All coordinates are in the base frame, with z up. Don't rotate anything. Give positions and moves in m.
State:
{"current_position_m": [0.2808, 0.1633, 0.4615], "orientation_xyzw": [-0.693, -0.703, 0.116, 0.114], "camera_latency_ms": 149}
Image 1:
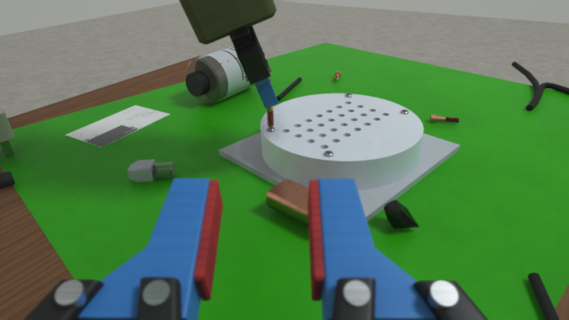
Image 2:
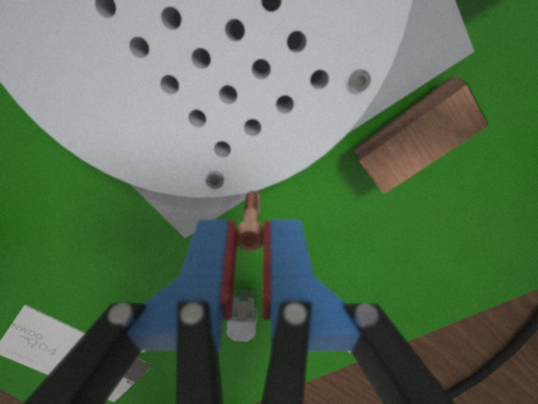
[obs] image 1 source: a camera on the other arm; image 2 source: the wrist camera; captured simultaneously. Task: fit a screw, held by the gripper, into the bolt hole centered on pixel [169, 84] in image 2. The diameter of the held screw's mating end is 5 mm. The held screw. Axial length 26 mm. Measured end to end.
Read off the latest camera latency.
149 ms
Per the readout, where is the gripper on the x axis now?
0.2808
